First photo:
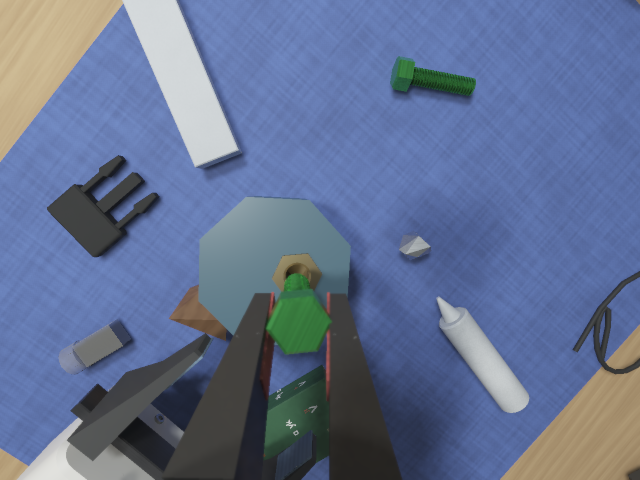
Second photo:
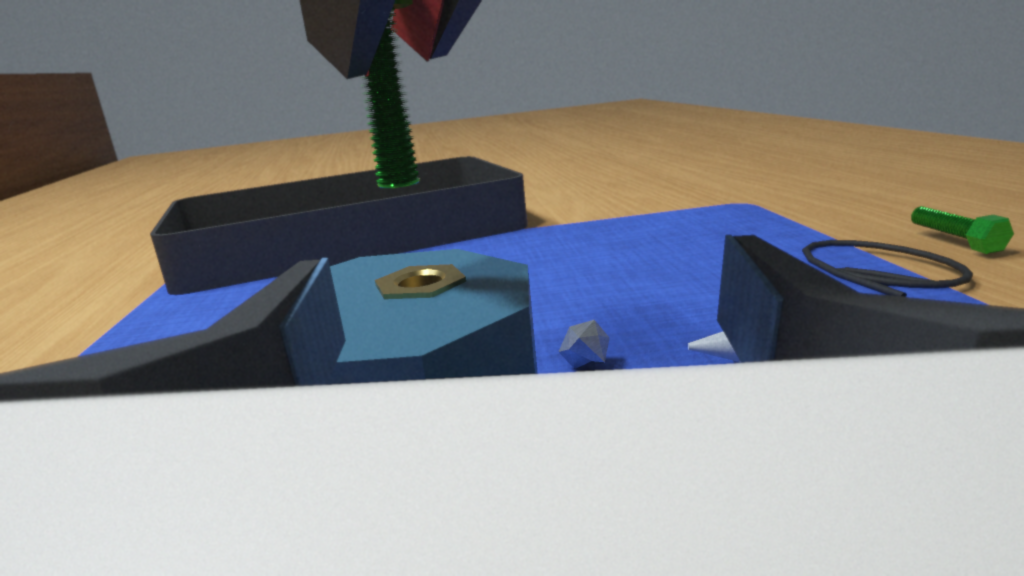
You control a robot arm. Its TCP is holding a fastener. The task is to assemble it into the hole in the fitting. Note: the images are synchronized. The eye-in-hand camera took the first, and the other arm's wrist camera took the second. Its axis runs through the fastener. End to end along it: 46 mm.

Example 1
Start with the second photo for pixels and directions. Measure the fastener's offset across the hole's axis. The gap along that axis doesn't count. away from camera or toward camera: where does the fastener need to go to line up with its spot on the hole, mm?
toward camera, 1.0 mm
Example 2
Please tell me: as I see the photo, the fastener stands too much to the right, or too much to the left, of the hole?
Too much to the left
